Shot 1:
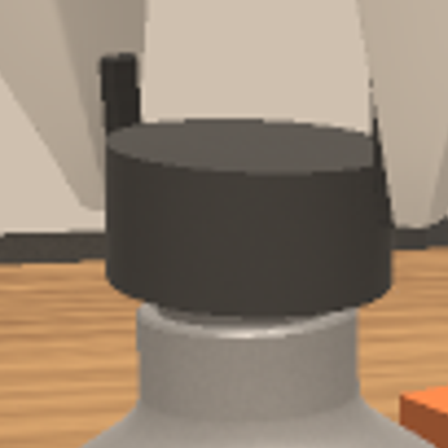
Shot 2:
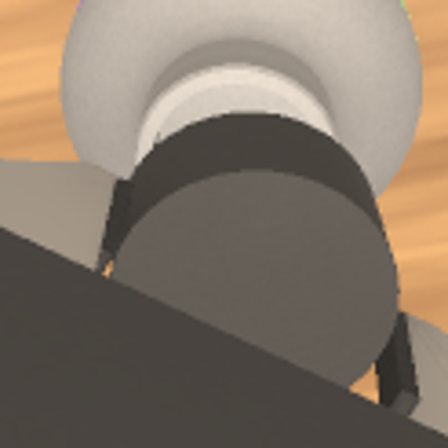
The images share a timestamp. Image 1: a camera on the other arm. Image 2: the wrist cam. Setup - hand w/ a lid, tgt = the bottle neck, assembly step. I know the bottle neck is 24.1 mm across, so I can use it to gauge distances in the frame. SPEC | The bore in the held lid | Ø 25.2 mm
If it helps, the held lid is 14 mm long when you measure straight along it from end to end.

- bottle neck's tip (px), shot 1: (247, 306)
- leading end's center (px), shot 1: (249, 279)
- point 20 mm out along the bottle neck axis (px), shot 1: (241, 120)
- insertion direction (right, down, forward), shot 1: [0.00, 0.95, 0.30]
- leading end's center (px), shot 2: (246, 230)
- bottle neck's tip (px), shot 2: (236, 164)
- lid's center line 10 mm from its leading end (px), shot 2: (251, 278)
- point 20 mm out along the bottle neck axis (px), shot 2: (233, 250)
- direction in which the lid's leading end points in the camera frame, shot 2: [0.02, -0.39, 0.92]
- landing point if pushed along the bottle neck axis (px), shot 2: (246, 213)
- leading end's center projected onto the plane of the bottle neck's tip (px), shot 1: (251, 319)

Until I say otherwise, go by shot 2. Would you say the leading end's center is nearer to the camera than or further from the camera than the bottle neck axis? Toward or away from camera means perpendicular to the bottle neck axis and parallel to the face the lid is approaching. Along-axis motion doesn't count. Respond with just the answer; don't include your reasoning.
further

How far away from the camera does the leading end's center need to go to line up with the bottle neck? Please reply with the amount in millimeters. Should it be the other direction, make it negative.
-6.2

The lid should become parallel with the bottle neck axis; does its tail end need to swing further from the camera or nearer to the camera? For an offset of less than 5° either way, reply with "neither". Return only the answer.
neither

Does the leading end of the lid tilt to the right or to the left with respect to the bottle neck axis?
left

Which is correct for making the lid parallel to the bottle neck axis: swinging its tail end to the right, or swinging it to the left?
left

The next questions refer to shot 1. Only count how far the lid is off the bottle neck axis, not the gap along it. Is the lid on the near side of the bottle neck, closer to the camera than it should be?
Yes

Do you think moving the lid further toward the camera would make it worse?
Yes
